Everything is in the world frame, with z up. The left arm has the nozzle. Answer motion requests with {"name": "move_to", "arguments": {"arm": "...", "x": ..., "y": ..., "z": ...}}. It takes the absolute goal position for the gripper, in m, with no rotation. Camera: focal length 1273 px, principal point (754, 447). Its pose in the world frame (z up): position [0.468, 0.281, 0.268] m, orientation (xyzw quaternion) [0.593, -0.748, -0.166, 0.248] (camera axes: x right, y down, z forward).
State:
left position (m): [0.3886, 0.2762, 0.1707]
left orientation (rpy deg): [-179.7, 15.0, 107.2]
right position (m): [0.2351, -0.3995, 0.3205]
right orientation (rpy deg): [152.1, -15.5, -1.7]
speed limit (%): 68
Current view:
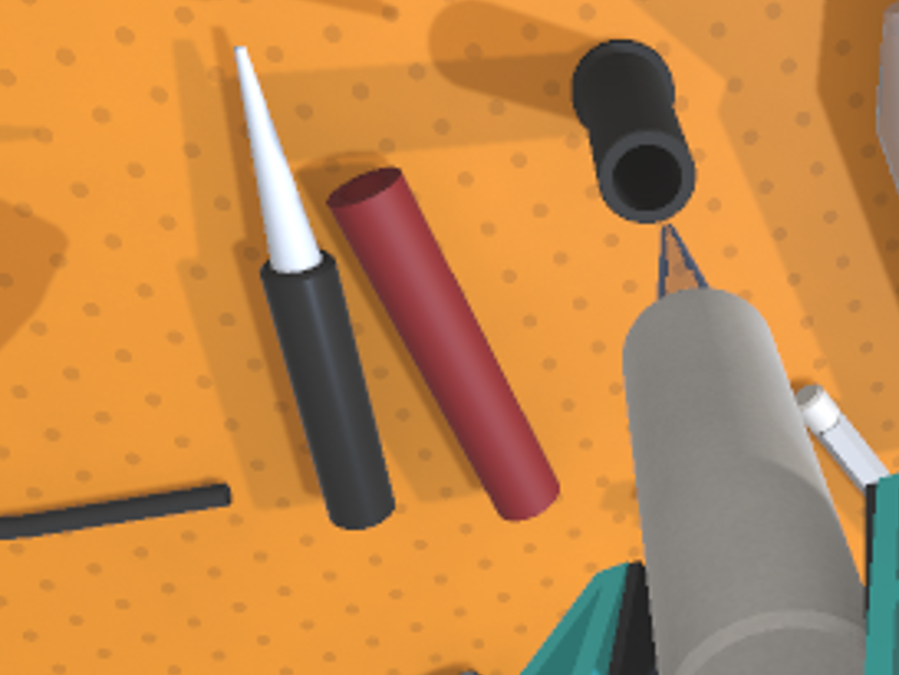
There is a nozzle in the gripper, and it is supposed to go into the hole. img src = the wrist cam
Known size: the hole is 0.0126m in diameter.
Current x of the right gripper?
0.2351
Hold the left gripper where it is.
{"name": "move_to", "arguments": {"arm": "left", "x": 0.3886, "y": 0.2762, "z": 0.1707}}
